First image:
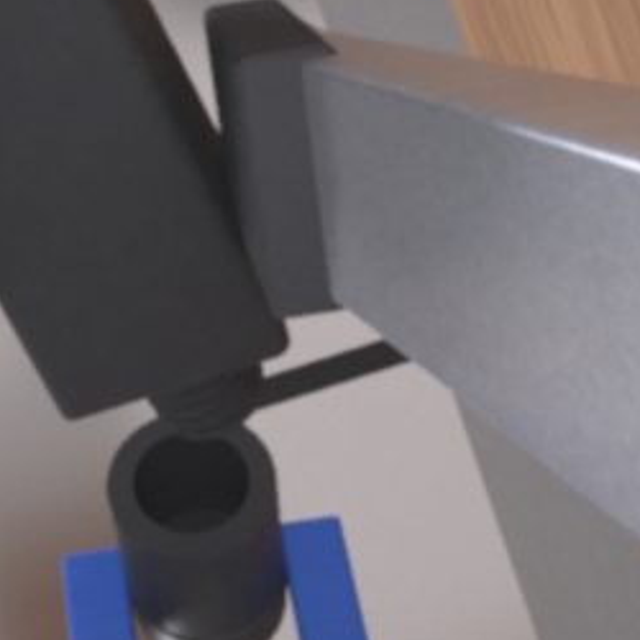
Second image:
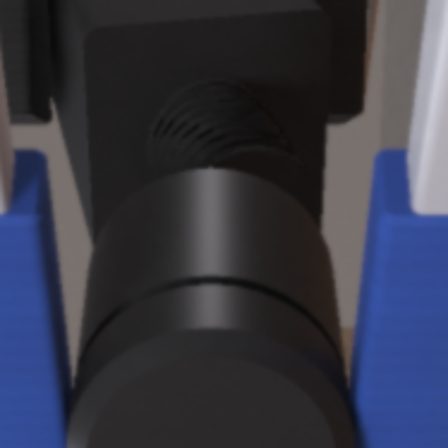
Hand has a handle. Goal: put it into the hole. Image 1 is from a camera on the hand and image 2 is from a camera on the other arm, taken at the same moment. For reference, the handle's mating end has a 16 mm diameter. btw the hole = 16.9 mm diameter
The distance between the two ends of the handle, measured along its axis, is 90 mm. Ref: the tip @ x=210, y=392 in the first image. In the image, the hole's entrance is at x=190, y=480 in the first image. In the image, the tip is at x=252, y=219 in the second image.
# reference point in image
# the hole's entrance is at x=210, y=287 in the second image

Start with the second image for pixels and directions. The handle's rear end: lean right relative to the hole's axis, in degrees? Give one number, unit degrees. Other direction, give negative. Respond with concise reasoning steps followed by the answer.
Tip at x=252, y=219
50 mm back along its center line: x=158, y=54
If it were straight, that would be at x=245, y=51
The difference has a component of 87.0 px left
At about 7.62 px/mm, that's 87.0 / 7.62 = 11.4 mm
Its rear end leans asin(11.4 / 50) = 13° that way, so its tip points right
Answer: -13
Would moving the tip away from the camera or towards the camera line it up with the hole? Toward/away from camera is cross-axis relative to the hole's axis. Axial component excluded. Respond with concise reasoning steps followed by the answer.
The second image: tip at x=252, y=219, hole at x=210, y=287
The first image: tip at x=210, y=392, hole at x=190, y=480
Let g be the gap along the axis, d the offset away from the second image's camera, and s the offset to the right in the second image
s ≈ 4.5 mm
In the second image it looks 7.2 mm out along the axis: 0.46 g - 0.89 d + 0.03 s = 7.2
In the first image it looks 10.8 mm out along the axis: 0.56 g + 0.83 d - 0.02 s = 10.8
Solving: g = 17.7 mm, d = 1.2 mm
Answer: towards
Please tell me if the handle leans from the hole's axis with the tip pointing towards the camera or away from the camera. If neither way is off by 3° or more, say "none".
none
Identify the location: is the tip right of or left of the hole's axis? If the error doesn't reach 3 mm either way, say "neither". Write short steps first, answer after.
Tip at x=252, y=219, hole at x=210, y=287
Gap along the axis ≈ 17.7 mm
Pushed straight in, it lands at x=256, y=297
Its miss has a component of 45.1 px right
Scale that way ≈ 10.05 px/mm
Offset = 45.1 / 10.05 = 4.5 mm
Answer: right
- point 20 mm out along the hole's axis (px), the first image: x=176, y=392
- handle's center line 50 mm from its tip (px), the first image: x=70, y=131
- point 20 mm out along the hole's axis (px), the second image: x=210, y=200
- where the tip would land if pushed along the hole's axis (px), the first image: x=221, y=469
